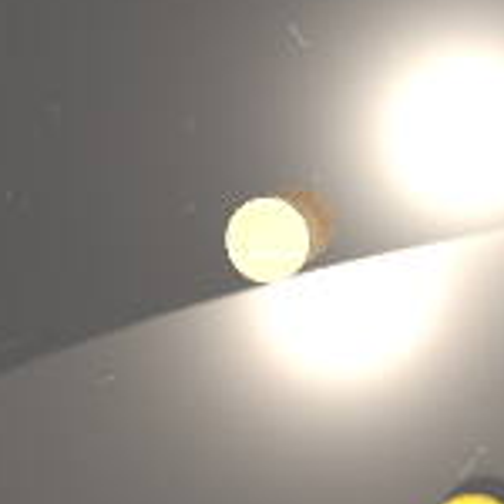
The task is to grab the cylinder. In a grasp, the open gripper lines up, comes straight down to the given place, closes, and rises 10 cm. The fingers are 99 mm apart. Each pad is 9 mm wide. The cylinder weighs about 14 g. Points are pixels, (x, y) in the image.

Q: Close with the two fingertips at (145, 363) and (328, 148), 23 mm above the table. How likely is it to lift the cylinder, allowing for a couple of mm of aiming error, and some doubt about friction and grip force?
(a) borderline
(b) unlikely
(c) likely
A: a
